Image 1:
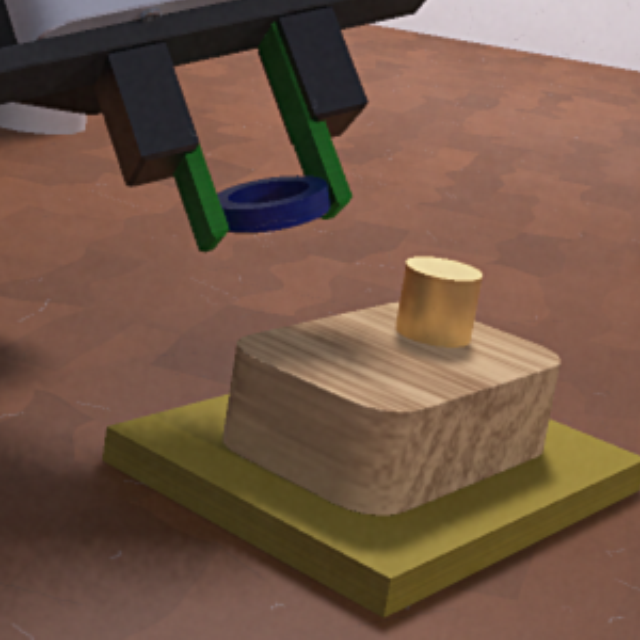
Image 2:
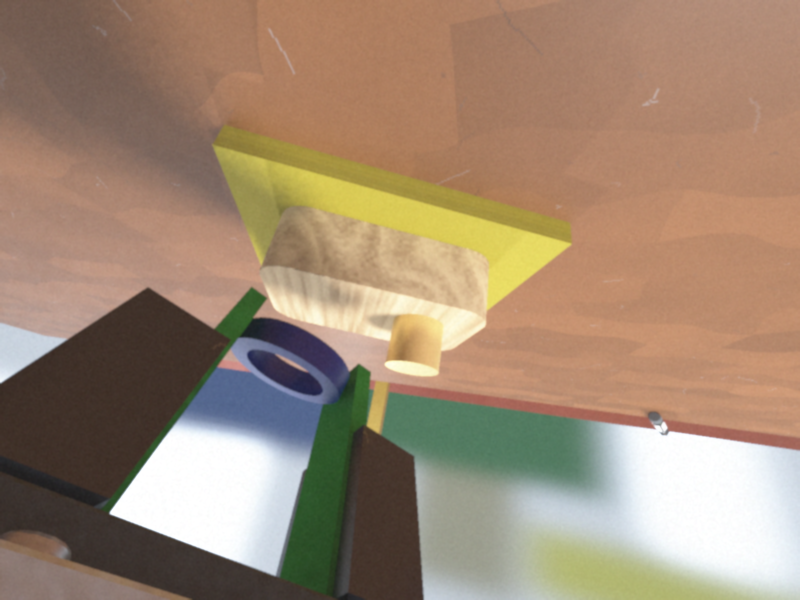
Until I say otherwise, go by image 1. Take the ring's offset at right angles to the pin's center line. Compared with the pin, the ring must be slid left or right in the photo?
Right

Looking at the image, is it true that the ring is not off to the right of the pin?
Yes

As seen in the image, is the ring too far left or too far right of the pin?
Too far left

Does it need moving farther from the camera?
Yes.

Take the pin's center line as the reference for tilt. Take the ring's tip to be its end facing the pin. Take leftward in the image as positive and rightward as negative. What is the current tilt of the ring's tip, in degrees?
-17°

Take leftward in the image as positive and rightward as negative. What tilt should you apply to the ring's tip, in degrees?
17°

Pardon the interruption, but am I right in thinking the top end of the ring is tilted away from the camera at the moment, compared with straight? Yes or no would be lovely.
No

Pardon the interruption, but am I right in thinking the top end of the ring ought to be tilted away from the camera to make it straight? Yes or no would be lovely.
Yes

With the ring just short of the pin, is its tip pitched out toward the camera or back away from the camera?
Back away from the camera
